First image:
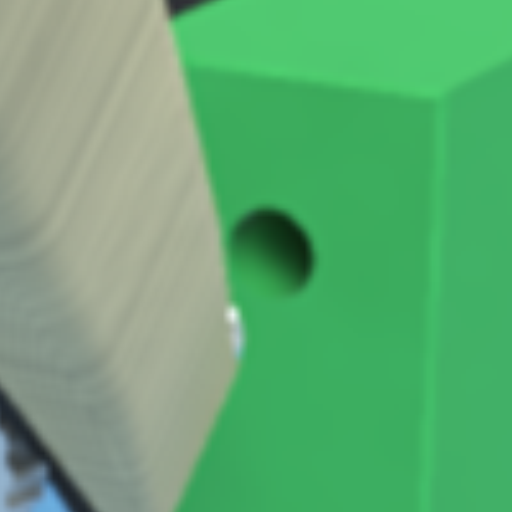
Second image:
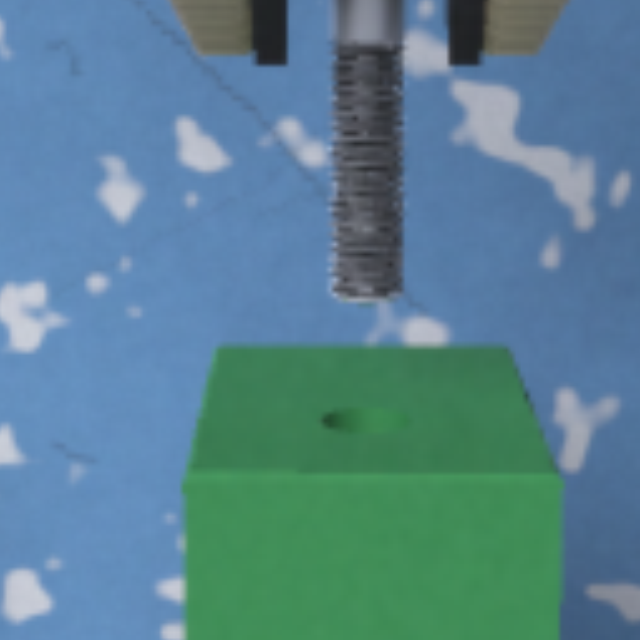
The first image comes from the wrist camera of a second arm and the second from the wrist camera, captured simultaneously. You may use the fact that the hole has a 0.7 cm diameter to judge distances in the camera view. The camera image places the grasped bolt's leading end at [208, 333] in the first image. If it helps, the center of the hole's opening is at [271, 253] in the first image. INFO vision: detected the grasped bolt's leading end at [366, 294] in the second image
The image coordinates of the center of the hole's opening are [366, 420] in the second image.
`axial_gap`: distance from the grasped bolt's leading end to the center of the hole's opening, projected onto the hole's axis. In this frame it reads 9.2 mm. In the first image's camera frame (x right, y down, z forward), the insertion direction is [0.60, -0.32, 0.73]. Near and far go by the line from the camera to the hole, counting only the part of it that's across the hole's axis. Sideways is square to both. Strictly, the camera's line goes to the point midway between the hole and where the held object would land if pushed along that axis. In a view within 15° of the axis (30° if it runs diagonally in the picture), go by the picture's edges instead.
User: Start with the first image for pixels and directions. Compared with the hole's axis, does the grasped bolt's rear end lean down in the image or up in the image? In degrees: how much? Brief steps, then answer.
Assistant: Tip at [208, 333]
10 mm back along its center line: [139, 364]
If it were straight, that would be at [138, 373]
The difference has a component of 7.6 px up in the image
At about 14.25 px/mm, that's 7.6 / 14.25 = 0.5 mm
Its rear end leans asin(0.5 / 10) = 3° that way, so its tip points down in the image
Final answer: 3 degrees up

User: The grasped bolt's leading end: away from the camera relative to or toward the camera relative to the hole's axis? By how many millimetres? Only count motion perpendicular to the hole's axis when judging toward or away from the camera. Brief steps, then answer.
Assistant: The first image: tip at [208, 333], hole at [271, 253]
The second image: tip at [366, 294], hole at [366, 420]
Let g be the gap along the axis, d the offset away from the first image's camera, and s the offset downward in the first image
s ≈ 2.8 mm
In the first image it looks 6.7 mm out along the axis: 0.53 g + 0.85 d - 0.01 s = 6.7
In the second image it looks 9.8 mm out along the axis: 0.96 g + 0.16 d + 0.22 s = 9.8
Solving: g = 9.2 mm, d = 2.2 mm
Final answer: 2.2 mm away

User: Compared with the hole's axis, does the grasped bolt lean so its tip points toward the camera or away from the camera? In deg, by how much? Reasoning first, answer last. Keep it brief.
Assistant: If it were straight, the grasped bolt would be seen about 34° from end-on
It's seen about 31° from end-on
Its rear end leans 34 - 31 = 3° toward the camera, so its tip points away from the camera
Final answer: 3 degrees away

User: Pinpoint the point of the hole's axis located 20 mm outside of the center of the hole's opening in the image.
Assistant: [134, 329]

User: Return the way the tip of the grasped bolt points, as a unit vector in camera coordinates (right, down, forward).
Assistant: [0.60, -0.26, 0.76]

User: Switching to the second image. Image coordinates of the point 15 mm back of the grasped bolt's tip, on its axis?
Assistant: [367, 106]

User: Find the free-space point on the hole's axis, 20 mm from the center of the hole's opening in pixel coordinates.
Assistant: [367, 164]

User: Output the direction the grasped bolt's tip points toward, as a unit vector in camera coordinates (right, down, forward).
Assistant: [0.00, 0.97, 0.22]

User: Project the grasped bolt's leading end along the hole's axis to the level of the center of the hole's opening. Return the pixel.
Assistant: [366, 408]

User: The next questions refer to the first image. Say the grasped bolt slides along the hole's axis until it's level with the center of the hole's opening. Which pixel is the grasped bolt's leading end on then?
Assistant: [269, 298]

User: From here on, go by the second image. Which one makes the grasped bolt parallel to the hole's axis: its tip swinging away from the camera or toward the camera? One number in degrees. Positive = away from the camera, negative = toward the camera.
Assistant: -4

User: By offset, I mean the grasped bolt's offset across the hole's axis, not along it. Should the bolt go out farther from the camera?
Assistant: No
